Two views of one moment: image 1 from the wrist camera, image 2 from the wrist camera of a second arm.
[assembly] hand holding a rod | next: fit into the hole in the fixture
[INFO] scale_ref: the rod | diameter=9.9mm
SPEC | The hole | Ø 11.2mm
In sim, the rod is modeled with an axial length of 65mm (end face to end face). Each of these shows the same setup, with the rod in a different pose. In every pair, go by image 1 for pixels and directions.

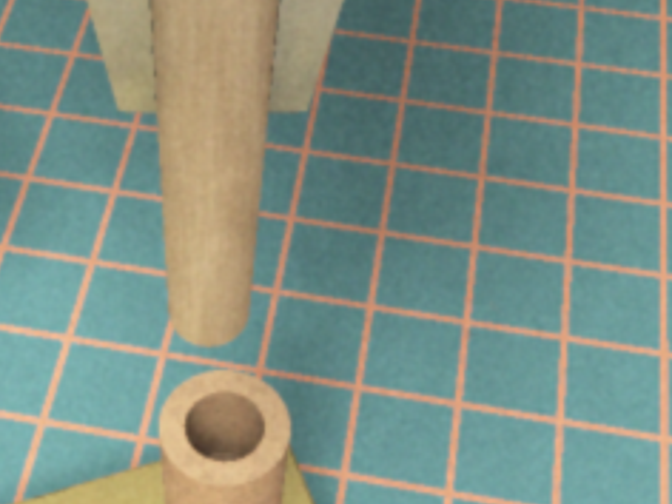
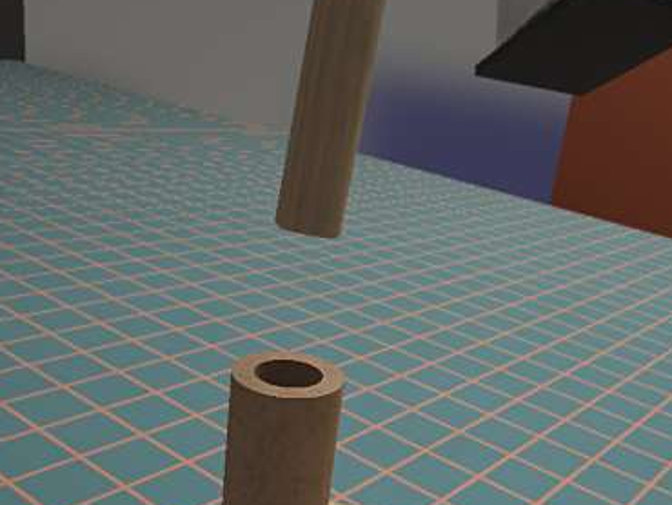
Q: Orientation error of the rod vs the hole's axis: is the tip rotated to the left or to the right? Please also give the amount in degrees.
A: 1° left
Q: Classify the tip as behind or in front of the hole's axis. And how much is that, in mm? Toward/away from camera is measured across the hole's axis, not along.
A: 2.4 mm behind
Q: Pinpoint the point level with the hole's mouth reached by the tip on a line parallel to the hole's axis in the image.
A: (208, 410)

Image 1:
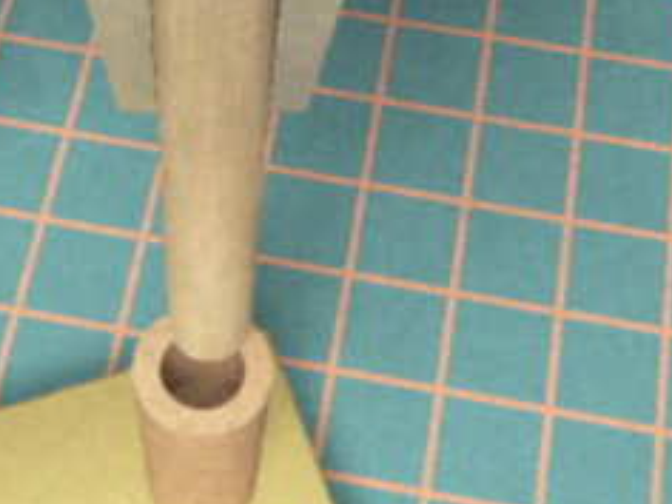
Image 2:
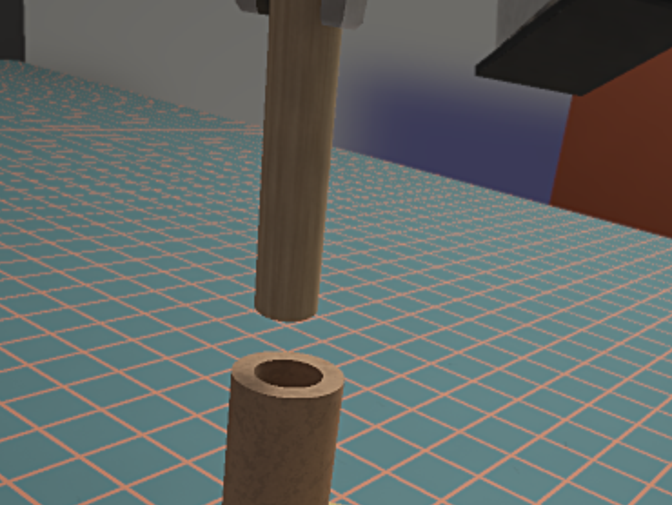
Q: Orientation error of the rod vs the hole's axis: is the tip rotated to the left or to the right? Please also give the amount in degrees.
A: 0°
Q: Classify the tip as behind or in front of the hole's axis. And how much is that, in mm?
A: 1.3 mm behind
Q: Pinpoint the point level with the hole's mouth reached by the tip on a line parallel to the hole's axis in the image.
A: (209, 360)

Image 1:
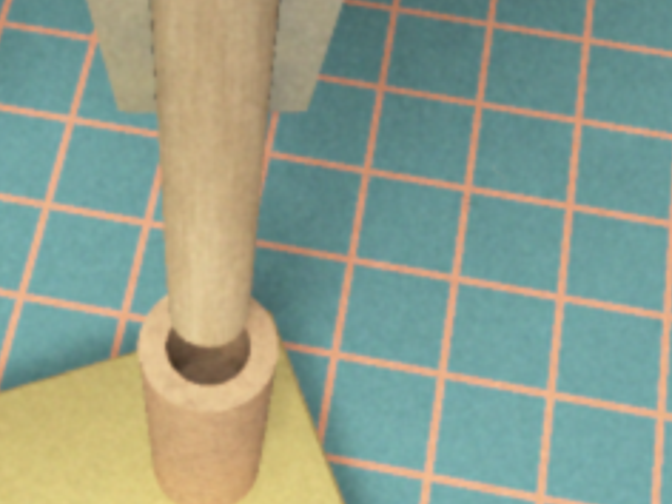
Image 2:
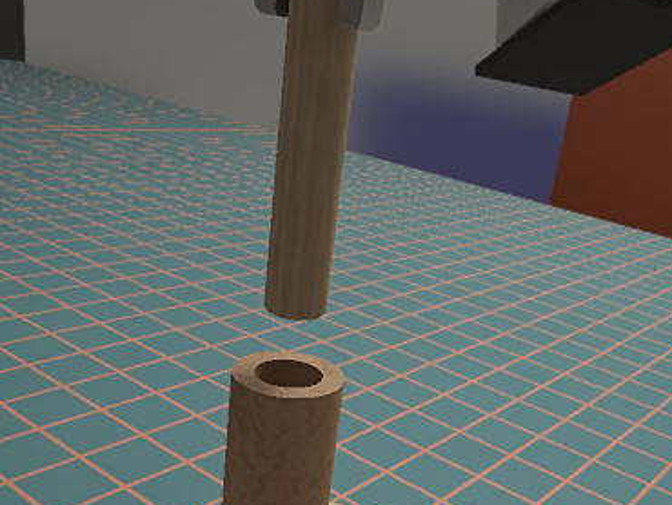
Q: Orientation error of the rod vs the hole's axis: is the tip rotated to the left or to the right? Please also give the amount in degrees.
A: 0°
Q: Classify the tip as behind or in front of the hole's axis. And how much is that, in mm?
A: 0.0 mm
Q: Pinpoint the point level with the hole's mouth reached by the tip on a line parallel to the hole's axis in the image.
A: (208, 346)

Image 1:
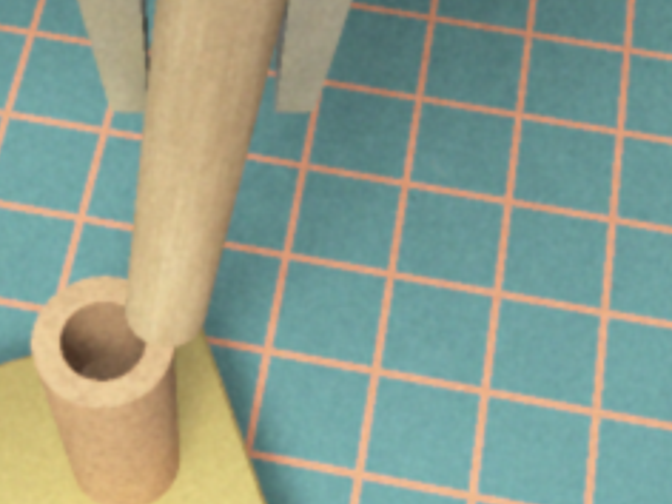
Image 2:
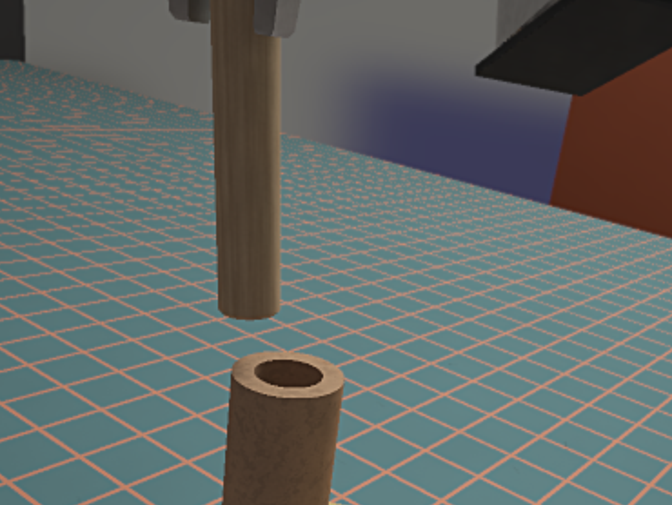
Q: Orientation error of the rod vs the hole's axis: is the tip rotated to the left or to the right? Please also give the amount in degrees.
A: 6° left
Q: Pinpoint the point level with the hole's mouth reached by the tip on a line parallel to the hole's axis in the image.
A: (167, 338)

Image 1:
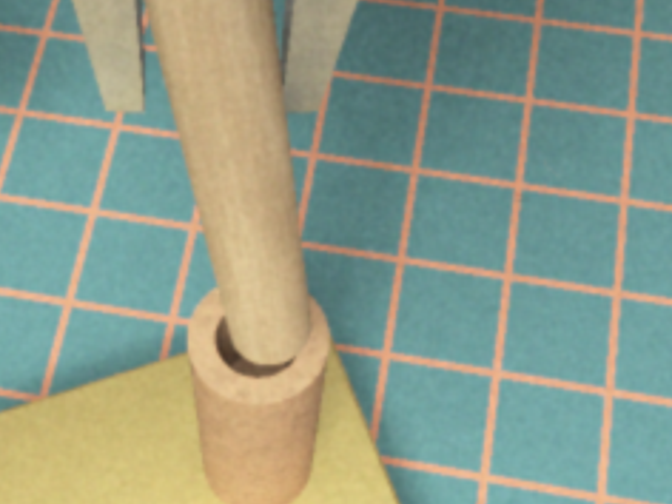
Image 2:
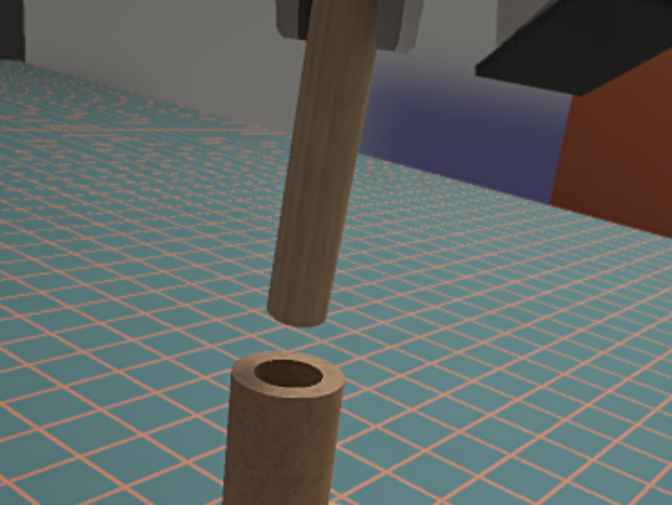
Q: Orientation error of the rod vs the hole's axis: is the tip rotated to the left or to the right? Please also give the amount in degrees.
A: 6° right
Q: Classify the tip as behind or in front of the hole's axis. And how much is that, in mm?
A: 3.0 mm in front
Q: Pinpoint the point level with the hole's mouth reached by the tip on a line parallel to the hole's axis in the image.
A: (270, 359)

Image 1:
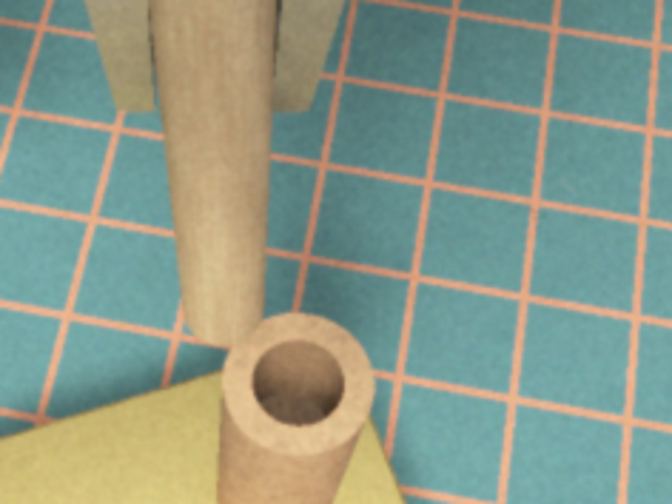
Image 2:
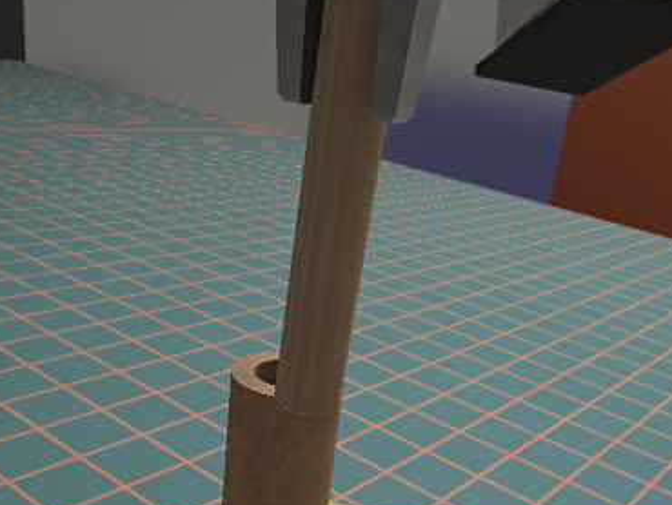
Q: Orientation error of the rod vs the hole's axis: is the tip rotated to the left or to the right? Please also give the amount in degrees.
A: 2° right
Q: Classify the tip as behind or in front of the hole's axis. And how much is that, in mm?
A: 7.7 mm behind
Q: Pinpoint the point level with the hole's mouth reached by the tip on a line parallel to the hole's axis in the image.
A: (223, 314)
